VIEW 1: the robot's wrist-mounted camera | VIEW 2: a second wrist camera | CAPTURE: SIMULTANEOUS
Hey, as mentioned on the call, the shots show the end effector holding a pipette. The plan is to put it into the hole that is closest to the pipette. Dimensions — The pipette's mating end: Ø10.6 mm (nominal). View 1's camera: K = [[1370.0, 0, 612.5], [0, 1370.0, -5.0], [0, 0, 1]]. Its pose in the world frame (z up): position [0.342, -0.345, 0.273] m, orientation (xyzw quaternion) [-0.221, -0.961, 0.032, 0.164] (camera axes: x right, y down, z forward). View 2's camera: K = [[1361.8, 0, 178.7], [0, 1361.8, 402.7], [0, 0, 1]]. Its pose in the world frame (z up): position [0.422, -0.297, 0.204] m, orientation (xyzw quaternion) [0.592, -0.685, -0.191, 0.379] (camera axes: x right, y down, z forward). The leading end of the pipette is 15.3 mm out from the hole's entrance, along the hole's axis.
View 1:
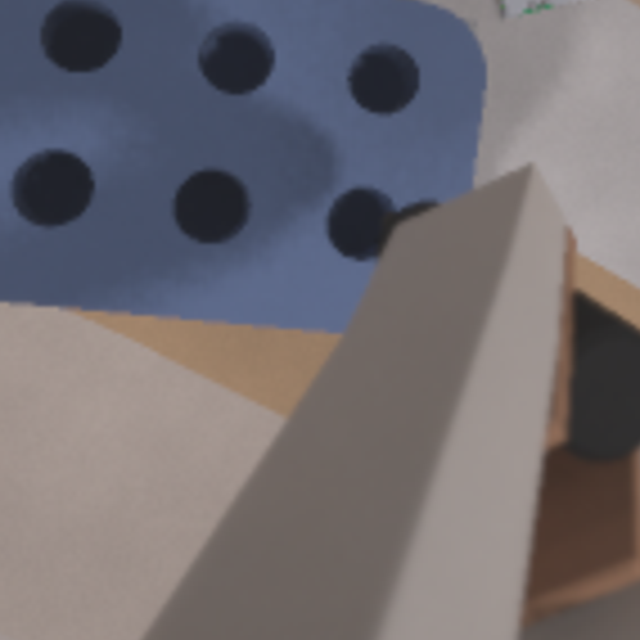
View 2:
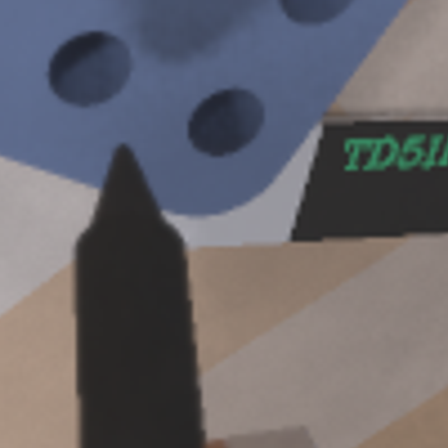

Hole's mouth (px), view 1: (363, 223)
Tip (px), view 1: (387, 220)
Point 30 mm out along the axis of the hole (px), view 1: (392, 229)
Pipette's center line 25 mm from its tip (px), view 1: (440, 261)
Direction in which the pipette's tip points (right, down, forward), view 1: [-0.42, -0.06, 0.91]
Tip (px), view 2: (123, 150)
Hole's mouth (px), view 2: (90, 69)
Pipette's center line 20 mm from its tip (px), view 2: (130, 265)
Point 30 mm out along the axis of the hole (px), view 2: (156, 215)
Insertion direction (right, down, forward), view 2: [-0.29, -0.71, 0.64]
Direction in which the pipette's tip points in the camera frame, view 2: [-0.07, -0.76, 0.64]
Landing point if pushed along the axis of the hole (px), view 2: (91, 80)
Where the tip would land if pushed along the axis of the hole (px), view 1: (372, 218)
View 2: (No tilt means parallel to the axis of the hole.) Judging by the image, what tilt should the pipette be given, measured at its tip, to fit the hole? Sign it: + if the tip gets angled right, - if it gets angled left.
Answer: -13°
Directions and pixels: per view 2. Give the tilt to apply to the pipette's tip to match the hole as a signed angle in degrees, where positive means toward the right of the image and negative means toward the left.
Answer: -13°
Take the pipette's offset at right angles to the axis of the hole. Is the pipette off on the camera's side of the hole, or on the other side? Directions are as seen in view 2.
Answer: the other side
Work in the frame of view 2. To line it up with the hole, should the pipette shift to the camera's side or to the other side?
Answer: the camera's side
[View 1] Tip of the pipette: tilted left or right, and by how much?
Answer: Left by 8°
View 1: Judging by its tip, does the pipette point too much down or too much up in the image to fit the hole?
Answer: up
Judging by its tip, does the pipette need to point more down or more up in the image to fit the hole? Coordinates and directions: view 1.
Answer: down
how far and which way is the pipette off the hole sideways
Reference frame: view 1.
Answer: 1.5 mm right
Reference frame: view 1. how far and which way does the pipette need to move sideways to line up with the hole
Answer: 1.5 mm left
